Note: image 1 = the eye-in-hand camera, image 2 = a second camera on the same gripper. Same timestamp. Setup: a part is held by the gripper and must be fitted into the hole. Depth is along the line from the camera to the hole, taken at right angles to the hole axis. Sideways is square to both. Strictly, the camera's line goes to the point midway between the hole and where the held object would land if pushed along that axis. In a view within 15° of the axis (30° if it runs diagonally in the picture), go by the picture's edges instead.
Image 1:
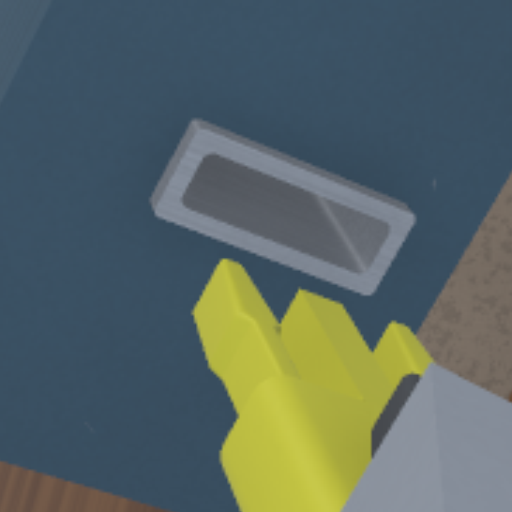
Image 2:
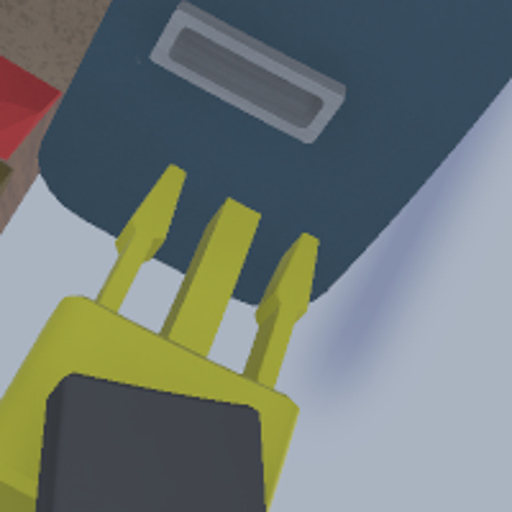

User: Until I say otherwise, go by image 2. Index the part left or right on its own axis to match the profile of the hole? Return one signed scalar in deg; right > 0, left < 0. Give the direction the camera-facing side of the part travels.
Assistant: 0.0
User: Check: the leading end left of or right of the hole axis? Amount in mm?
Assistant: 5.1 mm right
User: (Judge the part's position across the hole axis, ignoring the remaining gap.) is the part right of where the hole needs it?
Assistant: yes
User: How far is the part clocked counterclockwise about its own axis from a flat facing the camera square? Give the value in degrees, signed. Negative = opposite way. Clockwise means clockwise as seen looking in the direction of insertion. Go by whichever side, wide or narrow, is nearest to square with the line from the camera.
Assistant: -11.1
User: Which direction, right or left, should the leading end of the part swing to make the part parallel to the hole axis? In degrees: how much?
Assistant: 0.1° left
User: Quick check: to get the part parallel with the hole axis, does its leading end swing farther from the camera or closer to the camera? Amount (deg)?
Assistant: 1.1° farther
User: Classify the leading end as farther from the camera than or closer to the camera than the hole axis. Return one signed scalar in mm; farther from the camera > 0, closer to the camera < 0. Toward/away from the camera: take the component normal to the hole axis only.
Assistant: 0.5
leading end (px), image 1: (303, 321)
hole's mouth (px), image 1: (288, 215)
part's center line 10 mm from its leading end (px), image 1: (337, 381)
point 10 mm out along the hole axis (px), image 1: (315, 263)
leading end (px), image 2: (235, 216)
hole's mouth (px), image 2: (245, 79)
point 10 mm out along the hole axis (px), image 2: (225, 125)
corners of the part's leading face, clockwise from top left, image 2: (170, 163), (320, 239), (296, 265), (151, 191)
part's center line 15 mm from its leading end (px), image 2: (194, 316)
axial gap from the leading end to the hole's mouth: 23.5 mm
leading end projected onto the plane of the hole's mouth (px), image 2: (281, 95)
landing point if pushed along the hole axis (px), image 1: (240, 200)
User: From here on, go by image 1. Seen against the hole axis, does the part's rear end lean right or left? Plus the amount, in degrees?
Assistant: 0.9° right
